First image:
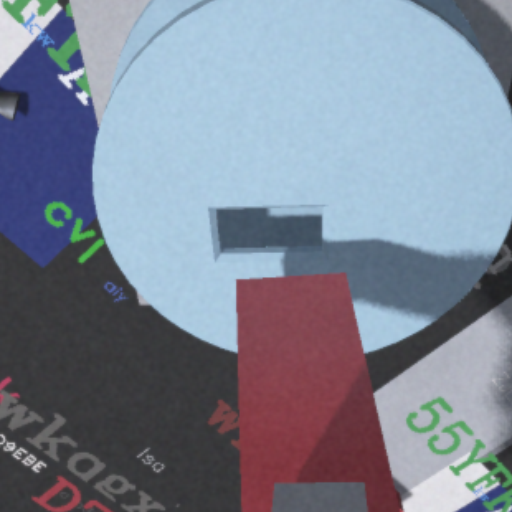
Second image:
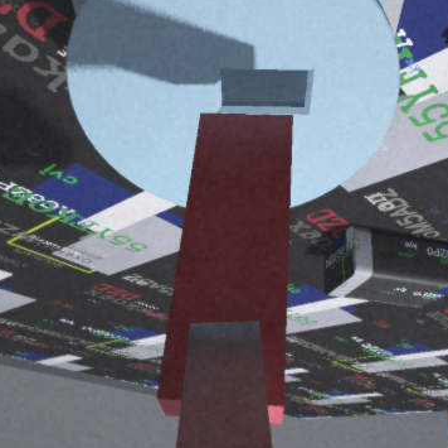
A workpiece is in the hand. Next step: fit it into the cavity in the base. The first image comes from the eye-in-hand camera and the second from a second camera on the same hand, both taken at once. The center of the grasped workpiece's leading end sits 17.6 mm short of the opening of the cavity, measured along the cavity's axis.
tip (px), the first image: [292, 297]
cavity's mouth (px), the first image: [270, 234]
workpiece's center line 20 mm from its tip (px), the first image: [300, 363]
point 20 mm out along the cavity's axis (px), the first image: [272, 297]
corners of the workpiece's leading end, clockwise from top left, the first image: [235, 279], [345, 272], [344, 315], [240, 322]
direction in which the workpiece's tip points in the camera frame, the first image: [-0.10, -0.69, 0.72]
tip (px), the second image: [246, 129]
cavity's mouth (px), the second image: [263, 91]
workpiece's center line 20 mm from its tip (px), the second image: [240, 197]
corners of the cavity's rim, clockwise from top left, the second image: [219, 72], [308, 73], [304, 110], [221, 108]
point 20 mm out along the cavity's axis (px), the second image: [262, 144]
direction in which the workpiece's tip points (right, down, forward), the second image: [0.08, -0.86, 0.51]
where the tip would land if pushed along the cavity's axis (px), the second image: [249, 83]
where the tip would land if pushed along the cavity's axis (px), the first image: [288, 243]

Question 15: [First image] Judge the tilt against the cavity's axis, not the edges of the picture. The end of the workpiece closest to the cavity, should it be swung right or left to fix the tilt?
It should be swung right.

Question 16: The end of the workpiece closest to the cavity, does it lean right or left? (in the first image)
It leans left.

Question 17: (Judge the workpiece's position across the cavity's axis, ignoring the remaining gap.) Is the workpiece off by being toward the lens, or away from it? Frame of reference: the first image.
Away from the lens, 2 mm.

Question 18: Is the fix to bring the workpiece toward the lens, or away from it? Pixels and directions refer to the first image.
Toward the lens, 2 mm.

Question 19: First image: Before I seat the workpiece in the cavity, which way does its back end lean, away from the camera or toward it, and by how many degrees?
Toward the camera, by 5 degrees.

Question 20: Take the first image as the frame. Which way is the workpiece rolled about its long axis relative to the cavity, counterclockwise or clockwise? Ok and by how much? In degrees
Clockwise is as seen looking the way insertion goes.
1° counterclockwise

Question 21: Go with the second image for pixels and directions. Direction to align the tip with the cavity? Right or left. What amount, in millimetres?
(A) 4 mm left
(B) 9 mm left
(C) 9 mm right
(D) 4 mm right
D
